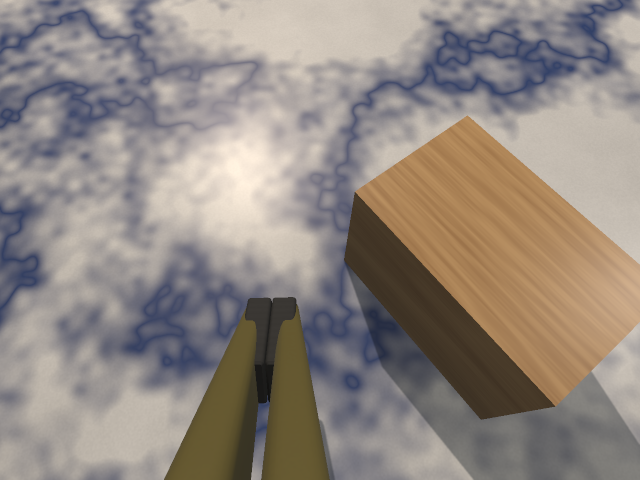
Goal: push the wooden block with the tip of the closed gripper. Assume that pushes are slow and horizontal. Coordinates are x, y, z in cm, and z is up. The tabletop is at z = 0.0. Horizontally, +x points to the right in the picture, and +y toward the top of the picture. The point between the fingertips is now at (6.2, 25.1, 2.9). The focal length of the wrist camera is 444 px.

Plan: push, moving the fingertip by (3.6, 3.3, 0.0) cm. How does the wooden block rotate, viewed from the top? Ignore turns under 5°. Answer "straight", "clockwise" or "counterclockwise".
clockwise

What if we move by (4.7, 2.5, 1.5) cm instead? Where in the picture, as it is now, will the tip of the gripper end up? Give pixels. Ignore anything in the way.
(455, 204)
